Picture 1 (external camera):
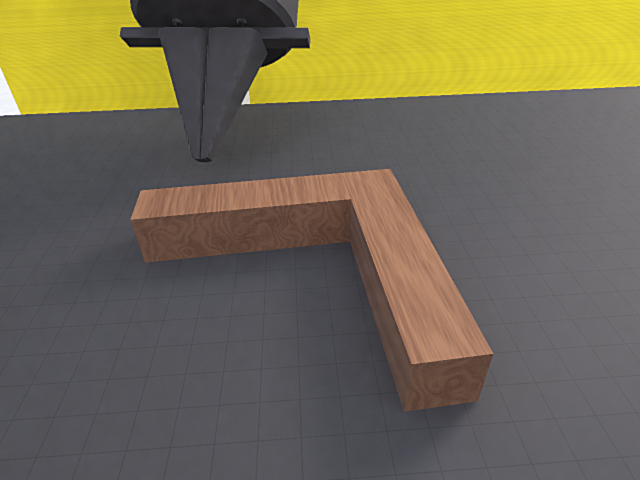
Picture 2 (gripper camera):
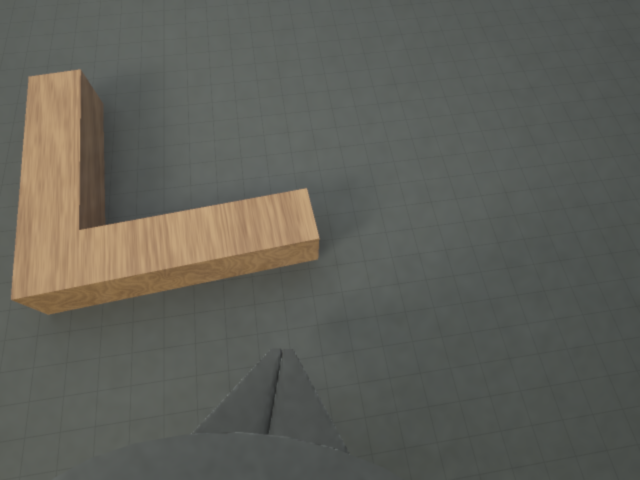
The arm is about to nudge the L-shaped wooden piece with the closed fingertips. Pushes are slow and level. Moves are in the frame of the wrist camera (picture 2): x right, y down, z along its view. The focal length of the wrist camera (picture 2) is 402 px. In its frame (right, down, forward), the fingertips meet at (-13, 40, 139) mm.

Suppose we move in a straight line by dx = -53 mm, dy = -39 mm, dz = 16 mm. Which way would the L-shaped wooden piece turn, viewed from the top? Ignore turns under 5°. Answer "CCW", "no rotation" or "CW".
no rotation

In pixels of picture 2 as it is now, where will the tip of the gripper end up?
(148, 242)

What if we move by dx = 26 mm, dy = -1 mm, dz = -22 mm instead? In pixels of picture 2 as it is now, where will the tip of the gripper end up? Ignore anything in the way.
(363, 374)

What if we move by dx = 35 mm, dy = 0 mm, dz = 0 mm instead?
(384, 355)

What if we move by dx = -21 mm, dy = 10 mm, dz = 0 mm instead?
(220, 385)
